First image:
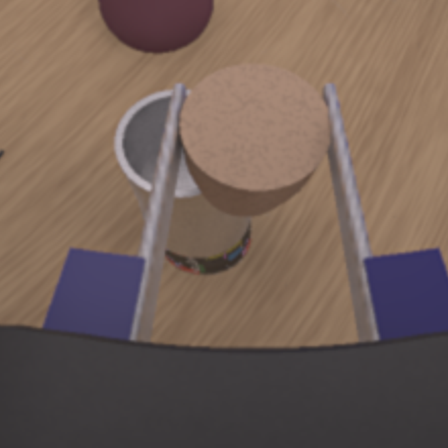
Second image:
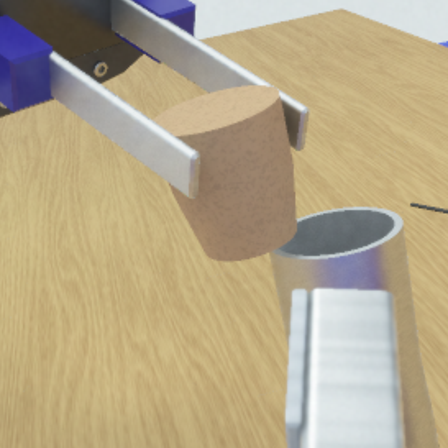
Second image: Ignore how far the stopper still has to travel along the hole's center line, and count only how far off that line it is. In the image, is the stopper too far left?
Yes
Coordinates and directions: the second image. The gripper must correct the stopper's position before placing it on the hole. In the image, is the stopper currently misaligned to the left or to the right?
To the left
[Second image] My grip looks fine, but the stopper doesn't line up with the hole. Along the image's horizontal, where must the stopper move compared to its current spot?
To the right of it.
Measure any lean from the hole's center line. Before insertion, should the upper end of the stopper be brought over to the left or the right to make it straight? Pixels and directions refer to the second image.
right
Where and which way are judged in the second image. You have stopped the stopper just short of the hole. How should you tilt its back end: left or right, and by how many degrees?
Right, 4°
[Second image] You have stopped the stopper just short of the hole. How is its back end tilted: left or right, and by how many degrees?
Left, 4°
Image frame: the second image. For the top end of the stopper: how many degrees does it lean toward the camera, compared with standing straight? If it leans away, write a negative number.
+3°
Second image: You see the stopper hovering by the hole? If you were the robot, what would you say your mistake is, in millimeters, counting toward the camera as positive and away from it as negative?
+3.0 mm
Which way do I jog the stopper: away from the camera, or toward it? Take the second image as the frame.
away
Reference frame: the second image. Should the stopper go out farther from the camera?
Yes
